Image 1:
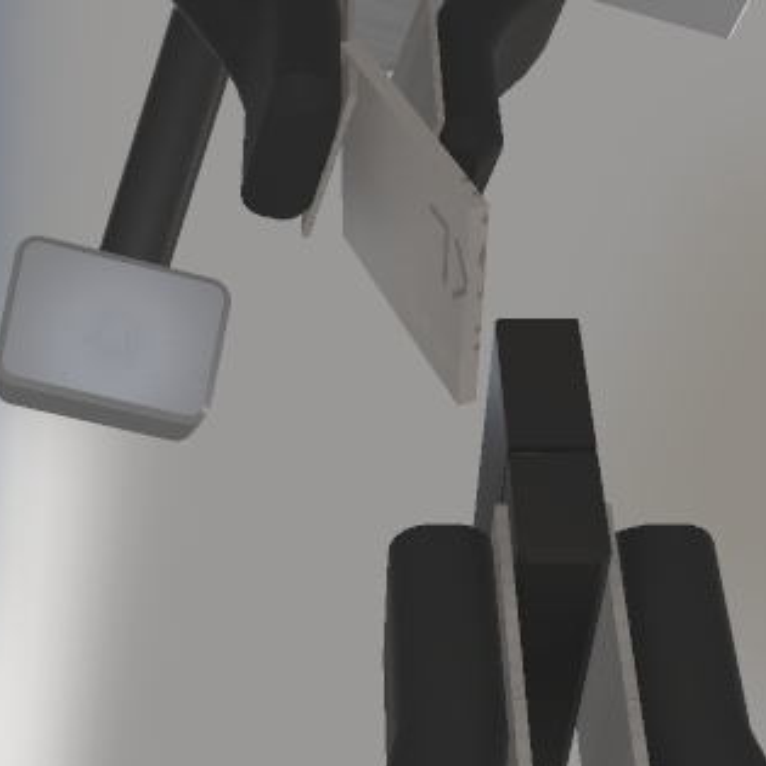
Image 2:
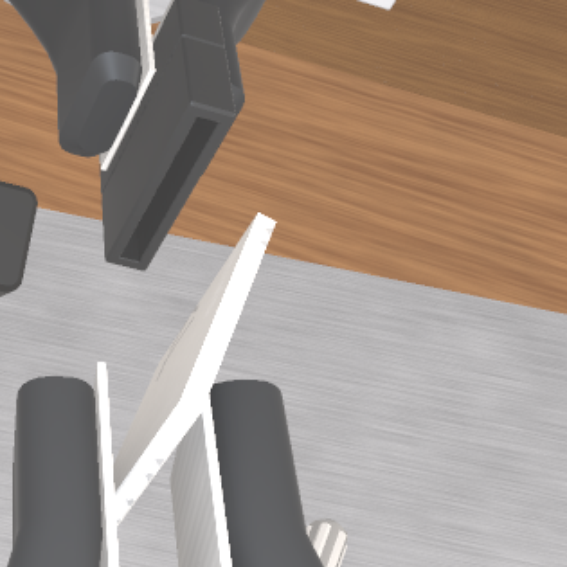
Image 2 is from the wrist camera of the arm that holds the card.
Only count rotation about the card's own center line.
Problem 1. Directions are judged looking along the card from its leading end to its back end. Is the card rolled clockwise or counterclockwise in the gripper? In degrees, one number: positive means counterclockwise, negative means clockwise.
19
